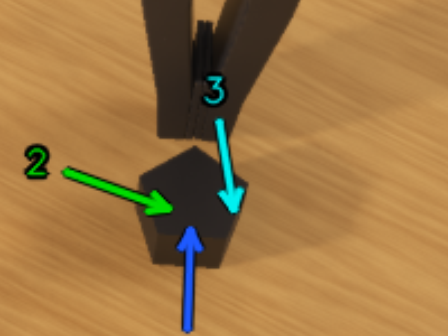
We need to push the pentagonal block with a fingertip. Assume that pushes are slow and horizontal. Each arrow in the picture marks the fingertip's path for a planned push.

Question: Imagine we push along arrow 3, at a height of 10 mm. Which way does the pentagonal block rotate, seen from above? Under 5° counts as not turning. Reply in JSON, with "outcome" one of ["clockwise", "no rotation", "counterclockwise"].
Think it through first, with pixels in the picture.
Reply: The push goes from (219, 121) to (233, 209).
In the picture, it goes mostly down.
The center of mass is at (190, 210).
The push's line passes right of the center of mass.
Pushing down, right of the center of mass, turns it clockwise.
Answer: {"outcome": "clockwise"}
